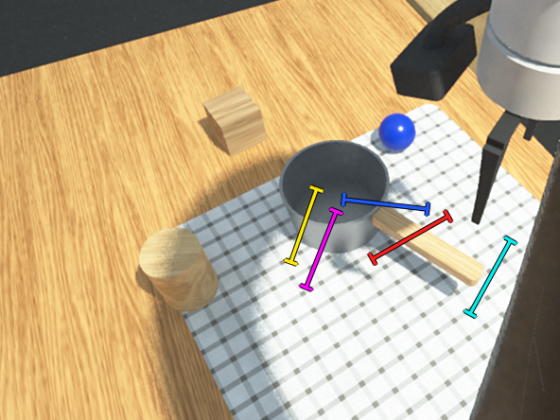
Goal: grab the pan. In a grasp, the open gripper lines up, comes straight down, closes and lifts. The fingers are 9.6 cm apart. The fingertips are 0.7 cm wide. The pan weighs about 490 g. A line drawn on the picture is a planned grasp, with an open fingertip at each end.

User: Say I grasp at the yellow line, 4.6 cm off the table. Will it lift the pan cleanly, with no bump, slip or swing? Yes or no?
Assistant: No
